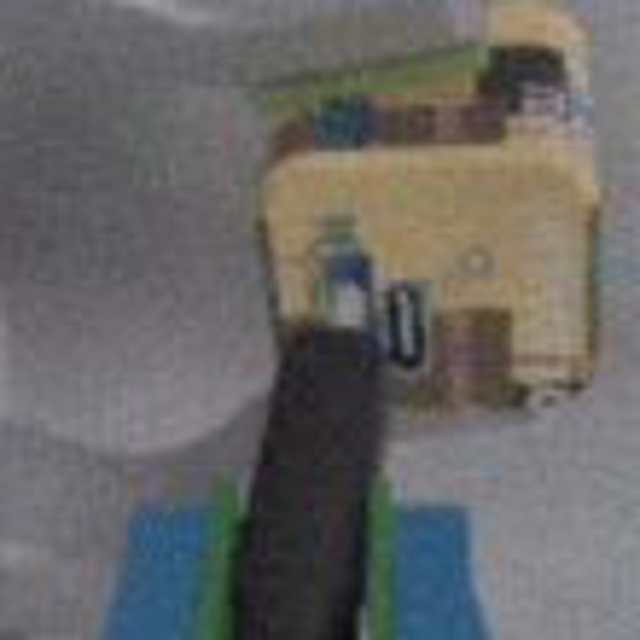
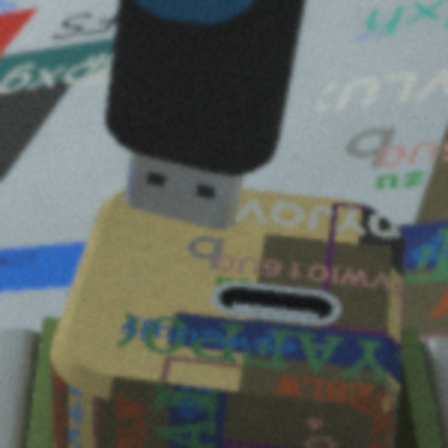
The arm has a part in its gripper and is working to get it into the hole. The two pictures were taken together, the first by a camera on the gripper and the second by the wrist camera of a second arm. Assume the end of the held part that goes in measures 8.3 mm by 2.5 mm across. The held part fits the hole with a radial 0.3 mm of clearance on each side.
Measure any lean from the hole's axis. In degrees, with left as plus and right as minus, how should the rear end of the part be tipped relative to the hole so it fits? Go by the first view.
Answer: -2.1°
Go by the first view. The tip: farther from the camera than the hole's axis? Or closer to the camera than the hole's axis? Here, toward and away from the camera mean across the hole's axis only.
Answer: Closer
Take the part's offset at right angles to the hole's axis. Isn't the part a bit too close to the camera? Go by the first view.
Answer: Yes
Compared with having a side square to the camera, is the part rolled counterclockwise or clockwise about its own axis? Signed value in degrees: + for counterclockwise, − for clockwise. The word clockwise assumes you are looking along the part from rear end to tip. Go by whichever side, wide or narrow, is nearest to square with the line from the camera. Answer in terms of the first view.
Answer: 8.4
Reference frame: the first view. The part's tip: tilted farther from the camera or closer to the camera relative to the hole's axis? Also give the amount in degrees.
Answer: Closer, 6.5°
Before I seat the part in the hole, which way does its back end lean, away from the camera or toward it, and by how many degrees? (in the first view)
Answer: Away from the camera, by 6.5 degrees.
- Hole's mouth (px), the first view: x=405, y=328
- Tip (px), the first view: x=346, y=324
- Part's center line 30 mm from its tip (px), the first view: x=294, y=620
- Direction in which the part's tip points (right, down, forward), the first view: [0.09, -0.72, 0.69]
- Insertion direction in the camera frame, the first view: [0.05, -0.64, 0.77]
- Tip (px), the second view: x=179, y=211
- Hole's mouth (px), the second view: x=275, y=303
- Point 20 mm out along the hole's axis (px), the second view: x=289, y=77
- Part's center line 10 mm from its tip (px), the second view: x=196, y=99
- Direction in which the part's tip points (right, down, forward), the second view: [-0.11, 0.85, 0.51]
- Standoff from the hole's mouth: 10.1 mm
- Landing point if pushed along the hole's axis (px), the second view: x=176, y=322
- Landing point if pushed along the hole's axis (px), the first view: x=354, y=257
